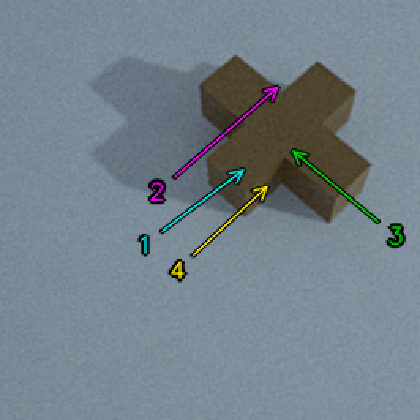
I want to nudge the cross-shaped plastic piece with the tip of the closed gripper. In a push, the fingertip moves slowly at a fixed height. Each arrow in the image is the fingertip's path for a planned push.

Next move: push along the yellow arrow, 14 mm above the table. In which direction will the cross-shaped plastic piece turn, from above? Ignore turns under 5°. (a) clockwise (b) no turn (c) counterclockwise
c
